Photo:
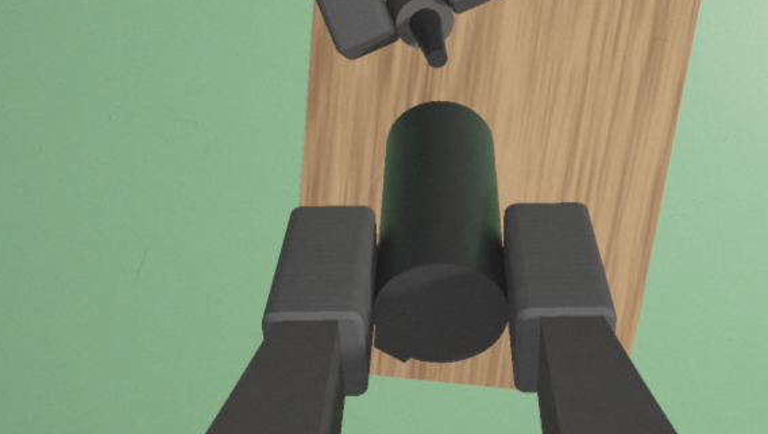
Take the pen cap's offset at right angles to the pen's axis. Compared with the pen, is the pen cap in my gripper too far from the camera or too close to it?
It's too close to the camera.
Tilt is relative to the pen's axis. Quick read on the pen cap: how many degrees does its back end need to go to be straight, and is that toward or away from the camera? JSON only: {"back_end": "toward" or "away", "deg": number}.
{"back_end": "away", "deg": 7}
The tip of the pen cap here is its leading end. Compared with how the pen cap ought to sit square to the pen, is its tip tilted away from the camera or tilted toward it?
Away from the camera
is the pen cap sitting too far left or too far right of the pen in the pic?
too far left
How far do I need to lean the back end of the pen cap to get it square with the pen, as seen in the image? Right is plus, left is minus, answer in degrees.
9°
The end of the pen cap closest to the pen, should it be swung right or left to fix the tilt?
It should be swung left.
